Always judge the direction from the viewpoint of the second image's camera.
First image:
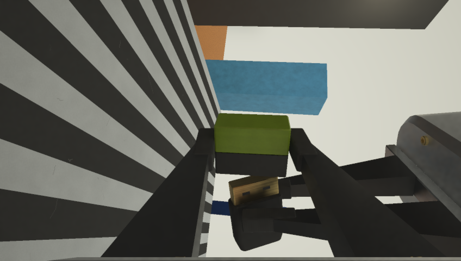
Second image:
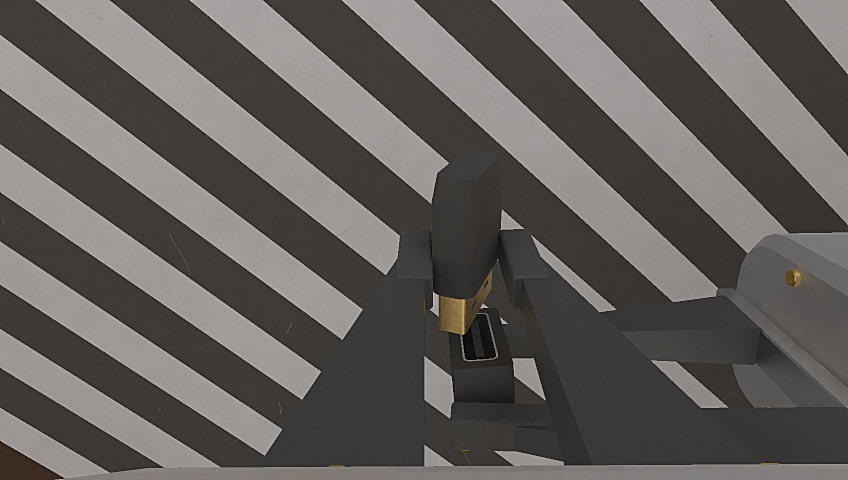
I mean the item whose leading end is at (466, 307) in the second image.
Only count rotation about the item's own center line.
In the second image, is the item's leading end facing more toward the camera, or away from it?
Away

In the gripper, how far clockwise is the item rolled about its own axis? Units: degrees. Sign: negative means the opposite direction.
22

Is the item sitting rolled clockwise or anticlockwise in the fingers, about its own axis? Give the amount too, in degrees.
22° clockwise
